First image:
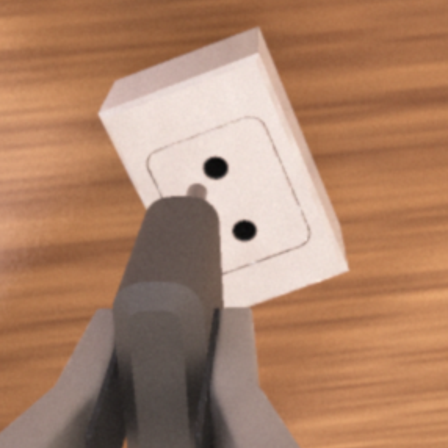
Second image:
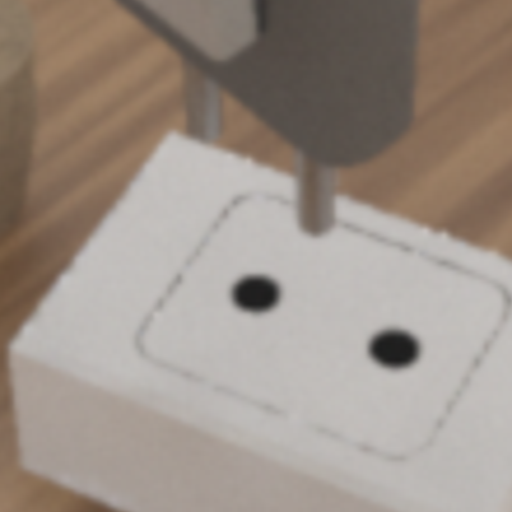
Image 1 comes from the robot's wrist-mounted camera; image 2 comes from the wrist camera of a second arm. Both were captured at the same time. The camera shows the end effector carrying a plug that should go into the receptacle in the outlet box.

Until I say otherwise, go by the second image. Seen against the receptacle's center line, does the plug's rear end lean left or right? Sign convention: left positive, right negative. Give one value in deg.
1
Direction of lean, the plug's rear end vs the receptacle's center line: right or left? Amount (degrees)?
left, 1°
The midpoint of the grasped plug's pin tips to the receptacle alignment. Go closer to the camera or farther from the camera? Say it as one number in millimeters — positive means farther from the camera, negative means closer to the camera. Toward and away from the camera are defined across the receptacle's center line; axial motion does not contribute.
-0.3
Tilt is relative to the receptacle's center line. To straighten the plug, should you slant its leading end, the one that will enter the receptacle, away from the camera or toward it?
toward
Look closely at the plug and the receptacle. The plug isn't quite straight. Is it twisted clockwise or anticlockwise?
clockwise
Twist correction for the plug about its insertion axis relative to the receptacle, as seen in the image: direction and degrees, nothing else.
counterclockwise 20°
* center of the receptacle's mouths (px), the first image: [230, 199]
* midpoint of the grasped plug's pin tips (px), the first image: [199, 229]
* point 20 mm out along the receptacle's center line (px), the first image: [227, 241]
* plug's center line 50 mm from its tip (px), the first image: [162, 398]
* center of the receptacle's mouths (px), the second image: [324, 320]
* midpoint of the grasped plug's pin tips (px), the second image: [259, 177]
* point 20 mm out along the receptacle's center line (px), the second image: [329, 208]
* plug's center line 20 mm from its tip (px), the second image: [257, 55]
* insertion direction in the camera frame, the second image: [0.03, 0.57, 0.82]
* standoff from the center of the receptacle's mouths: 24.6 mm
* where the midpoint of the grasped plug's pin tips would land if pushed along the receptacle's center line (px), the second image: [258, 317]
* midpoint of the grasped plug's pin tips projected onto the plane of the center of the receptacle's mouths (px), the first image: [206, 179]
